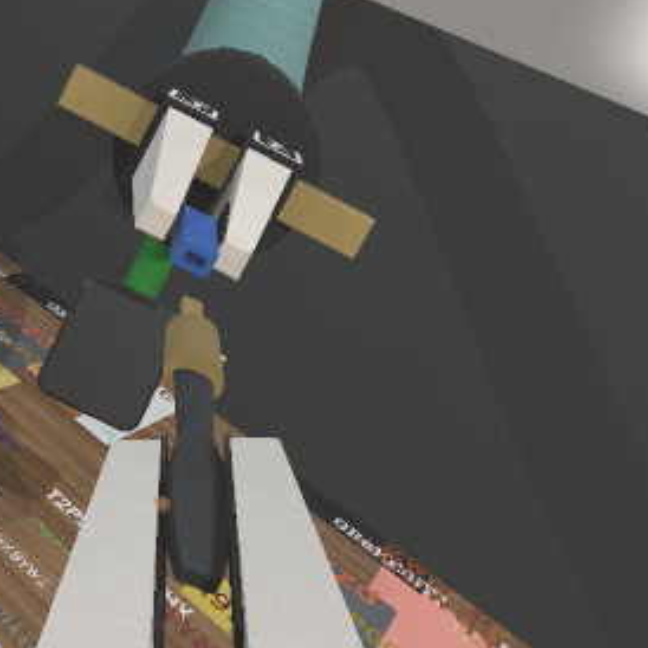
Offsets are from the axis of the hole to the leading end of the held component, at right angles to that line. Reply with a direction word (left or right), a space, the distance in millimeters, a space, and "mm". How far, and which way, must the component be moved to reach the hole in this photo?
right 0.8 mm
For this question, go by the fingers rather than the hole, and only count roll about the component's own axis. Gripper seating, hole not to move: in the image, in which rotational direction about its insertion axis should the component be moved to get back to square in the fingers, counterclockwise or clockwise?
Counterclockwise
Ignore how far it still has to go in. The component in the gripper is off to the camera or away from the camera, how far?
Away from the camera, 5.4 mm.
